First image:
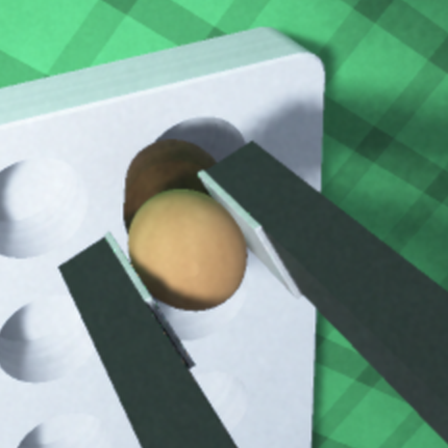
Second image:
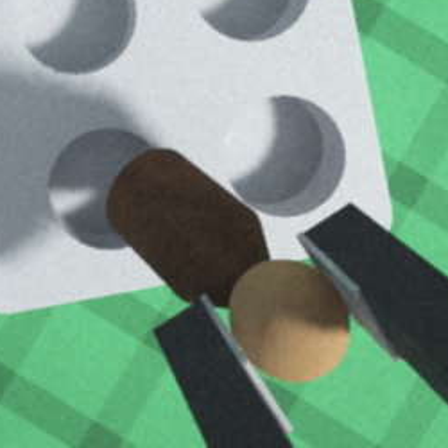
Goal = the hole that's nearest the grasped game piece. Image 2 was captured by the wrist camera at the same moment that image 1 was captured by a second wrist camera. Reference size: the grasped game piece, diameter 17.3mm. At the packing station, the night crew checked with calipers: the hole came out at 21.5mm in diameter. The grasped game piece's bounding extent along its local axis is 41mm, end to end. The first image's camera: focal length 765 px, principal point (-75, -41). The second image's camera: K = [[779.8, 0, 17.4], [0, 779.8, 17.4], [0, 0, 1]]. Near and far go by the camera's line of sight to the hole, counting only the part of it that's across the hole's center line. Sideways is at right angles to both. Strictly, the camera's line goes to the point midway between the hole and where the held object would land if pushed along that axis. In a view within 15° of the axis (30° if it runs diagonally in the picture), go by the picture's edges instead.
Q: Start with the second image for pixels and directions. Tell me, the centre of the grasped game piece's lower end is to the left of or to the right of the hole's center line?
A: right
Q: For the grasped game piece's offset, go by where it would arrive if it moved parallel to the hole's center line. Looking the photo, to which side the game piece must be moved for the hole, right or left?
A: Left
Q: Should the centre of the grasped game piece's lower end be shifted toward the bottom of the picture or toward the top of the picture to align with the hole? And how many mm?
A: down, 0.5 mm
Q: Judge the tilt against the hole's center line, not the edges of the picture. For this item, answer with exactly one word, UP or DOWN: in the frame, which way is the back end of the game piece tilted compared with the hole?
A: DOWN
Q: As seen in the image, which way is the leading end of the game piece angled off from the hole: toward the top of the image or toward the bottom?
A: top
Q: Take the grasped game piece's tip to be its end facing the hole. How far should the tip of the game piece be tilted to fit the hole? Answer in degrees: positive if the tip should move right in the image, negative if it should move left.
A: +26°
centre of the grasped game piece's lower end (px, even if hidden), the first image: (174, 187)
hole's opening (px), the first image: (193, 167)
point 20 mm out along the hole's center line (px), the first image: (256, 239)
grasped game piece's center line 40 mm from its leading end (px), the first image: (189, 266)
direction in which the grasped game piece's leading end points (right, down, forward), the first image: [0.27, 0.04, 0.96]
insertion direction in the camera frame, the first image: [-0.18, -0.33, 0.93]
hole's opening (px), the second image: (109, 189)
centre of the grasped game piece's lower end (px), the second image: (147, 191)
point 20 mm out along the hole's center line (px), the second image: (123, 216)
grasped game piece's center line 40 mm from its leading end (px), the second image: (327, 355)
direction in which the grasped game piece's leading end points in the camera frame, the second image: [-0.43, -0.33, 0.84]
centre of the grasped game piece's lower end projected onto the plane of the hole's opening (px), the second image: (143, 186)
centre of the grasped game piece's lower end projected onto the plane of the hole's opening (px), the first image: (162, 172)
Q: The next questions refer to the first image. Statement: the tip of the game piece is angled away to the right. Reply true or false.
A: true
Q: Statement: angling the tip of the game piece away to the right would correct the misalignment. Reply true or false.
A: false
